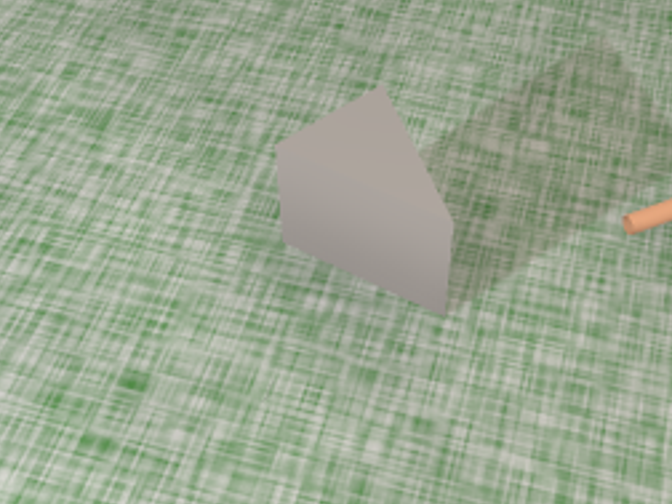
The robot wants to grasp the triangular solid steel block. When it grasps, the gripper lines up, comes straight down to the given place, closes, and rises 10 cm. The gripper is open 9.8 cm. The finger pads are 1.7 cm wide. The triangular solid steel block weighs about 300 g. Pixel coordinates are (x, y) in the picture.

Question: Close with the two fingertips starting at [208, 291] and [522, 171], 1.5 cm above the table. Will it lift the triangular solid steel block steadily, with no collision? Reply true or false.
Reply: true
